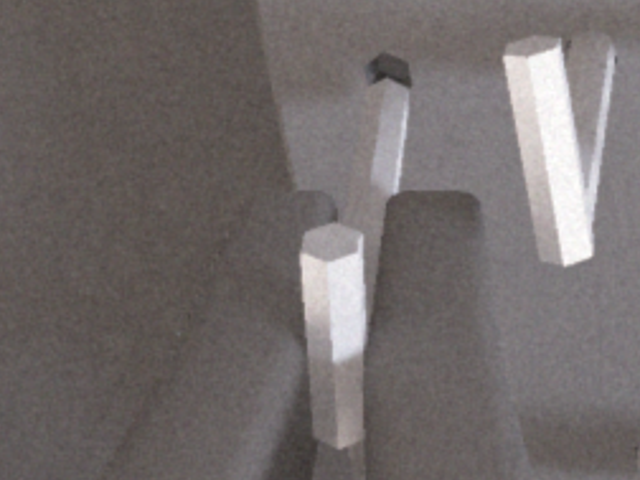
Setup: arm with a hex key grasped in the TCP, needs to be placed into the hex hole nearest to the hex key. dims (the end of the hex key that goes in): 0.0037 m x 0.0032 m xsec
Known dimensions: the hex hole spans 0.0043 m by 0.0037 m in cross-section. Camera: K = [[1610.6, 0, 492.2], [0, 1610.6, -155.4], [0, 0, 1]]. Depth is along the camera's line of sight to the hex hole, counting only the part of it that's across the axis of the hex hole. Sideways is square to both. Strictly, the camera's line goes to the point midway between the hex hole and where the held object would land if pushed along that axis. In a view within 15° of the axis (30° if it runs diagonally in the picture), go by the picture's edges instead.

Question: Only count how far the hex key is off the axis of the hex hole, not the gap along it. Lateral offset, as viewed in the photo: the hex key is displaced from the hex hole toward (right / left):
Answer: Right
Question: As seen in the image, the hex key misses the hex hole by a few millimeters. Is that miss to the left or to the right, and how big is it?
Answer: To the right, 0.7 mm
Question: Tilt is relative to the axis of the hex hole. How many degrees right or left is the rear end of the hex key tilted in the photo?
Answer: 9° right.
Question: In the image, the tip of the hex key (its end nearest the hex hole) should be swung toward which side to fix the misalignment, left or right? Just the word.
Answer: right
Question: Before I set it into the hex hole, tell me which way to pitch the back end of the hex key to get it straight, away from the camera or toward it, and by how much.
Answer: Toward the camera by 7°
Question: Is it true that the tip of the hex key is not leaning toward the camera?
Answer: No
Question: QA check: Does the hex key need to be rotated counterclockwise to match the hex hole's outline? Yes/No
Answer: Yes
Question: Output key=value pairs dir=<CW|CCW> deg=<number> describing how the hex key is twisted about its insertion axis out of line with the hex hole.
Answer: dir=CW deg=10
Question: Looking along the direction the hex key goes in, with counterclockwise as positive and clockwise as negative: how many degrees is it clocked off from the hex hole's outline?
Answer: -10°
